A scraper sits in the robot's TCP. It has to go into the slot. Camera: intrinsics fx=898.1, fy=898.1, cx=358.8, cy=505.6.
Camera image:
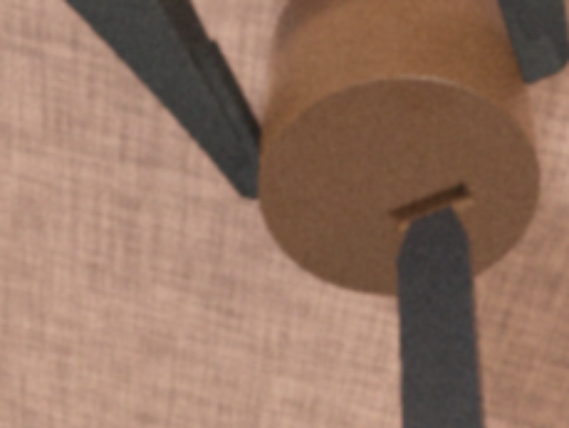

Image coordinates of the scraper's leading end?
(431, 215)
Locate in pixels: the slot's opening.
(430, 207)
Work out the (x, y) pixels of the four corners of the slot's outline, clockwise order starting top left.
(389, 213), (462, 185), (471, 202), (399, 228)
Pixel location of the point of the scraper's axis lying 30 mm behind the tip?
(439, 356)
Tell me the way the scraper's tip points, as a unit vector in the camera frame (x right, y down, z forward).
[0.00, -0.88, 0.48]
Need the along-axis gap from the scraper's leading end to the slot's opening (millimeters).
13.5 mm
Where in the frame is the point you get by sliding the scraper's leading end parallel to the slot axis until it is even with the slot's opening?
(428, 160)
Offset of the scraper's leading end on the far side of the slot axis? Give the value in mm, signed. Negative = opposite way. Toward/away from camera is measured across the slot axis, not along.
-11.1
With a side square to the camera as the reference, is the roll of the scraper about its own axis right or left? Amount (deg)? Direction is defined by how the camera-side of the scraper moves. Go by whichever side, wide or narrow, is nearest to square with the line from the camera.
Left, 21 degrees
